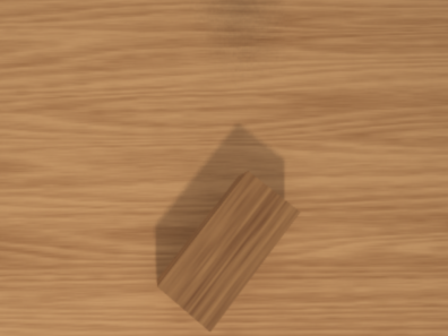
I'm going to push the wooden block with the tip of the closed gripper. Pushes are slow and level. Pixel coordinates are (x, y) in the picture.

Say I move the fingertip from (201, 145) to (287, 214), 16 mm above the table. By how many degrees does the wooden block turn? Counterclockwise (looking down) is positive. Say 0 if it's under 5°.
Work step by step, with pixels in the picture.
In the picture, it goes mostly right.
The center of mass is at (225, 247).
The push's line passes above the center of mass.
Pushing right, above the center of mass, turns it clockwise.
Answer: -48
